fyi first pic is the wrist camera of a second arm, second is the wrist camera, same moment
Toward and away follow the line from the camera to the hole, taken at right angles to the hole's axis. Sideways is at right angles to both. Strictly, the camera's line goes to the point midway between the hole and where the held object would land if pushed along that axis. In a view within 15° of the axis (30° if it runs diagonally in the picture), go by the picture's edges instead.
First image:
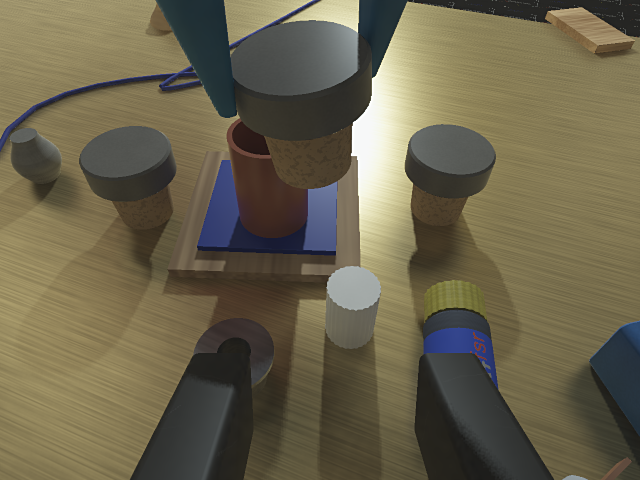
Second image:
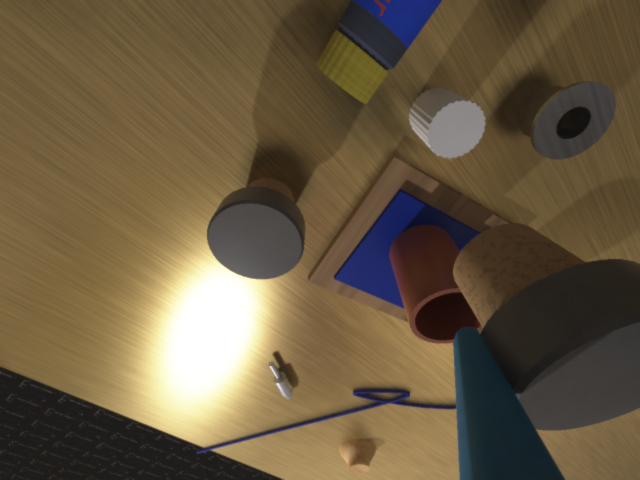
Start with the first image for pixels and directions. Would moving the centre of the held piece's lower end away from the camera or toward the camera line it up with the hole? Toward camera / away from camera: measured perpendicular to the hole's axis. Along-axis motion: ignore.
Away
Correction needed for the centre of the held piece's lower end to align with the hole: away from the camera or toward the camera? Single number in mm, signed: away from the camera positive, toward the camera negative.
35.4
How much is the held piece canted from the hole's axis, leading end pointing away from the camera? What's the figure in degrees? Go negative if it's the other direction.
3
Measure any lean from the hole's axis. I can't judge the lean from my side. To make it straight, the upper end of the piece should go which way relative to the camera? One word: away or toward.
away
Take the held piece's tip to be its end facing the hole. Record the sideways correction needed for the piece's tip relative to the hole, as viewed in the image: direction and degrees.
Left, 6°
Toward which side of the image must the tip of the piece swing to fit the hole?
Left
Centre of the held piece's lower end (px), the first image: (313, 161)
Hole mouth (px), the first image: (267, 133)
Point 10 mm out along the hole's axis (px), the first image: (265, 110)
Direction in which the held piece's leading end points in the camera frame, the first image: [0.09, 0.62, 0.78]
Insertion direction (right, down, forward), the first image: [-0.01, 0.67, 0.74]
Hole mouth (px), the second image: (450, 317)
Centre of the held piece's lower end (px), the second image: (495, 260)
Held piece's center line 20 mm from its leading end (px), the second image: (547, 314)
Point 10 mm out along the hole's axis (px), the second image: (460, 339)
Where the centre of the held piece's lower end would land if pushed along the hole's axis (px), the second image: (476, 234)
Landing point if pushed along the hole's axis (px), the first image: (312, 192)
